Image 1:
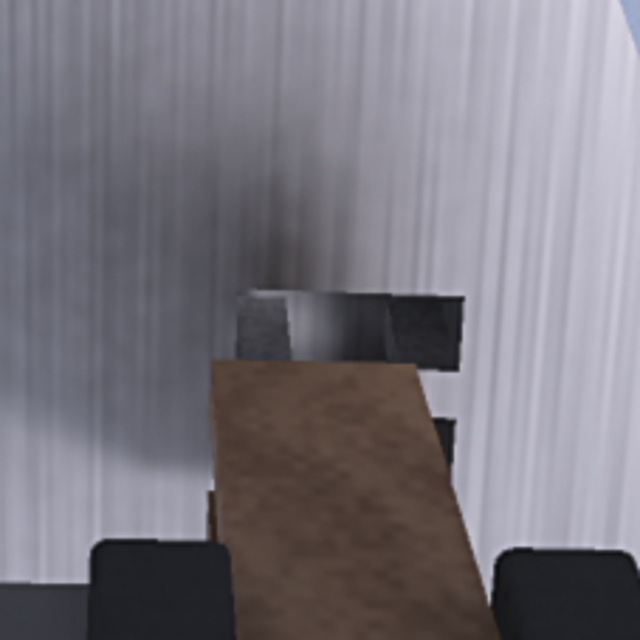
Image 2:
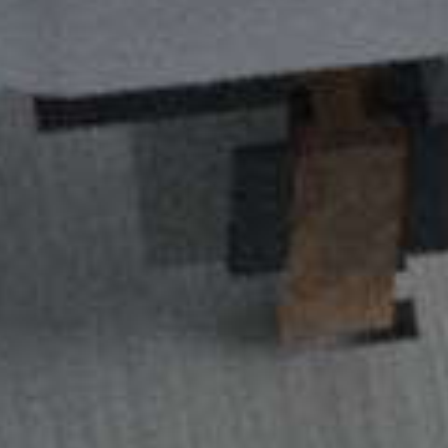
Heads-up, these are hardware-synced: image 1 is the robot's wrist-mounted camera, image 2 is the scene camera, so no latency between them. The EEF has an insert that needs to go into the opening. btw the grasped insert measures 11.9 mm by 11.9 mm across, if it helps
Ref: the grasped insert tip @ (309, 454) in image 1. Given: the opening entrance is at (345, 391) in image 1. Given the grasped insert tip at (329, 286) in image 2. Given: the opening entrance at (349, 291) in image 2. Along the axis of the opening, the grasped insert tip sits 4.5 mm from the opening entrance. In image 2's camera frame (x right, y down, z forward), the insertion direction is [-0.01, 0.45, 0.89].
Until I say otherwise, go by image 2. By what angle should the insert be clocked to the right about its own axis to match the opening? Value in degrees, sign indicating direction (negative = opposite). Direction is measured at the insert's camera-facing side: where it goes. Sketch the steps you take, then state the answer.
Across its tip, its midline runs from (275, 293) to (383, 280)
Matched to the opening, that would run from (275, 293) to (383, 280)
So it's rolled about 0°
Final answer: 0

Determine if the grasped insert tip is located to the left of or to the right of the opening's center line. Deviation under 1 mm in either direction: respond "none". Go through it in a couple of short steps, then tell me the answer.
Tip at (329, 286), opening at (349, 291)
Gap along the axis ≈ 4.5 mm
Pushed straight in, it lands at (329, 305)
Its miss has a component of 20.5 px to the left
Scale that way ≈ 9.12 px/mm
Offset = 20.5 / 9.12 = 2.2 mm
Final answer: left

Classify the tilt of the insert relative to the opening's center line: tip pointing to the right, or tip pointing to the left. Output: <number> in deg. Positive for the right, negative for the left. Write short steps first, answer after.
Tip at (329, 286)
30 mm back along its center line: (336, 133)
If it were straight, that would be at (332, 152)
The difference has a component of 3.0 px to the right
At about 9.78 px/mm, that's 3.0 / 9.78 = 0.3 mm
Its rear end leans asin(0.3 / 30) = 1° that way, so its tip points to the left
Final answer: -1

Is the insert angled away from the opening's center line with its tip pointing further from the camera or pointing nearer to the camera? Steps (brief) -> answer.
Tip at (329, 286)
30 mm back along its center line: (336, 133)
If it were straight, that would be at (332, 152)
The difference has a component of 19.5 px further from the camera
At about 8.54 px/mm, that's 19.5 / 8.54 = 2.3 mm
Its rear end leans asin(2.3 / 30) = 4° that way, so its tip points nearer to the camera
Final answer: nearer

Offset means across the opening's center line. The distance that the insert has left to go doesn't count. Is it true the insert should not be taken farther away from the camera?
No

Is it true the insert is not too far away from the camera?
Yes
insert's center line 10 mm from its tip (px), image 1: (327, 561)
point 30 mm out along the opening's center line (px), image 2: (354, 159)
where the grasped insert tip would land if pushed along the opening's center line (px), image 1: (303, 408)

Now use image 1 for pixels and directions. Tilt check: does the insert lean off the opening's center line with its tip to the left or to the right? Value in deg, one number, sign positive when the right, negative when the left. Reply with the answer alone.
-2

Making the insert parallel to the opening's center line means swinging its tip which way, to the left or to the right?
right
